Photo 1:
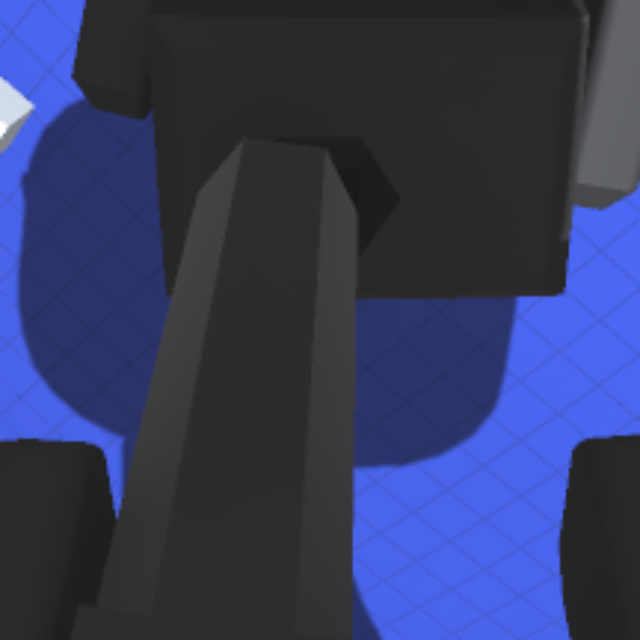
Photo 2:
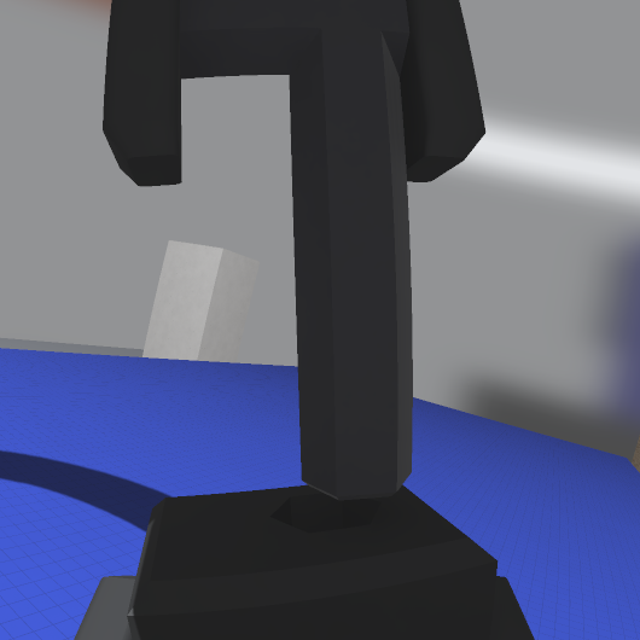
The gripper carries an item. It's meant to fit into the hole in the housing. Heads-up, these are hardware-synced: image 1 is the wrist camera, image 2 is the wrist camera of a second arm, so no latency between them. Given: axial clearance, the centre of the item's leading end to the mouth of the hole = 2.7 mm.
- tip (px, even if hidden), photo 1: (278, 198)
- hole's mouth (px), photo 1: (319, 199)
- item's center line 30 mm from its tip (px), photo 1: (228, 585)
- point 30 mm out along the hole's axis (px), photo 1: (305, 581)
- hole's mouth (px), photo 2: (327, 509)
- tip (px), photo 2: (357, 483)
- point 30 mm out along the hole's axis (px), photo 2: (308, 150)
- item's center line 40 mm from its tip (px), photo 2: (340, 7)
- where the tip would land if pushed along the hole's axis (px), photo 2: (358, 513)
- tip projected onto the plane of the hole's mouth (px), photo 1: (280, 175)

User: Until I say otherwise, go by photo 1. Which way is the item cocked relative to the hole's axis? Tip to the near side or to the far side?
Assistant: far side

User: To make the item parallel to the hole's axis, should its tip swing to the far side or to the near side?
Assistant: near side

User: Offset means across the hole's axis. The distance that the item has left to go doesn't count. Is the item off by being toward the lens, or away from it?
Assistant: Toward the lens, 1.5 mm.

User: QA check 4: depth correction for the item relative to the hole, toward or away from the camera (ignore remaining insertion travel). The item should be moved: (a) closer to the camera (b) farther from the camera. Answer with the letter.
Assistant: b

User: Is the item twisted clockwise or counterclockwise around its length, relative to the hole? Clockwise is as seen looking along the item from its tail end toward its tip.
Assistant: clockwise

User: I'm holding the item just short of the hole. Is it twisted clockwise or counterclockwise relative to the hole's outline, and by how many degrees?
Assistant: Clockwise, 7 degrees.

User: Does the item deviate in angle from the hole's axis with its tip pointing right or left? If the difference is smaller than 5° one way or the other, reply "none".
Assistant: none

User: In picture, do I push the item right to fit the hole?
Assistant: Yes

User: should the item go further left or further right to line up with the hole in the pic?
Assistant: further right
